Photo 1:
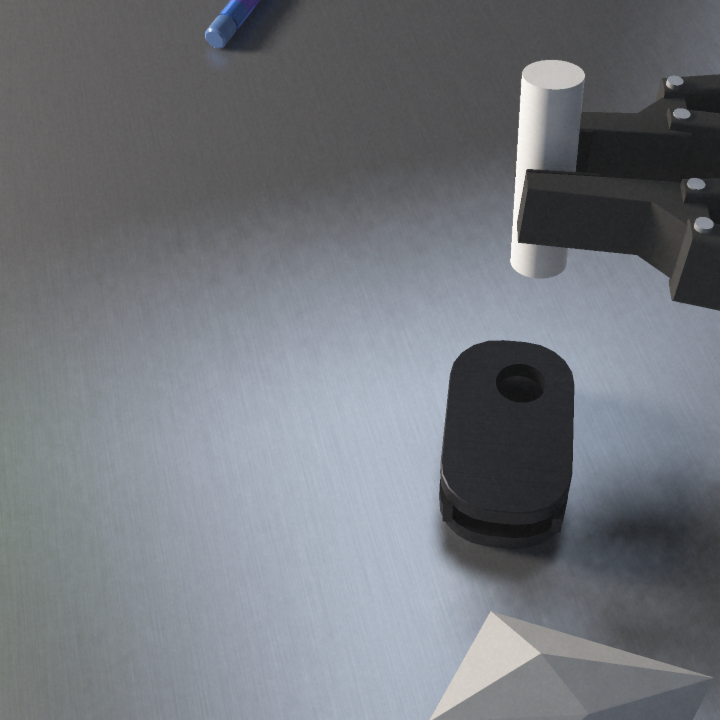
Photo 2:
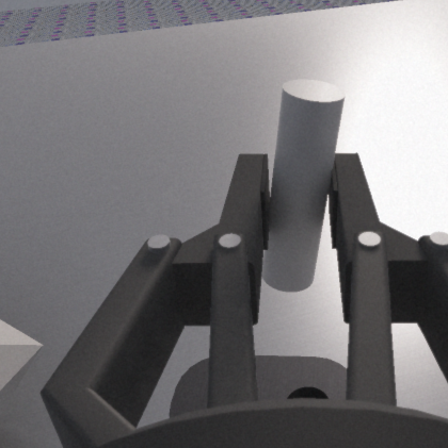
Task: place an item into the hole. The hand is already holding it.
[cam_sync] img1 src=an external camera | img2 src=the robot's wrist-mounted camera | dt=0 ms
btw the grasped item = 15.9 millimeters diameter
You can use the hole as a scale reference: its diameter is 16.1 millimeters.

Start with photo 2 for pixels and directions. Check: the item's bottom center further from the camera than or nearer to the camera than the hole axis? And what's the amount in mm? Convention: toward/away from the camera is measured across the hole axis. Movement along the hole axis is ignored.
0 mm
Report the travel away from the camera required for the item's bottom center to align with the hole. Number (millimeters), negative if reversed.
0
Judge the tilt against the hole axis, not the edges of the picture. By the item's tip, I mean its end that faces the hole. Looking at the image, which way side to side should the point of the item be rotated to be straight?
Right
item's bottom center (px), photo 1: (538, 261)
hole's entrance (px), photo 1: (520, 383)
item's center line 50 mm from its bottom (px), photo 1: (550, 105)
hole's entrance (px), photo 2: (307, 404)
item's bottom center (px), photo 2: (287, 275)
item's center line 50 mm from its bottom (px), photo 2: (309, 122)
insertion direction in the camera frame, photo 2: [0.05, 0.86, 0.50]
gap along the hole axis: 60 mm
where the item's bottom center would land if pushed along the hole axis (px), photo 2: (297, 406)
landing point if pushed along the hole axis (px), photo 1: (522, 392)
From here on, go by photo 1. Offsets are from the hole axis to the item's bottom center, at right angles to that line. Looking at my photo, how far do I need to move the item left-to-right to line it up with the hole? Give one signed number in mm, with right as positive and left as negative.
-1 mm
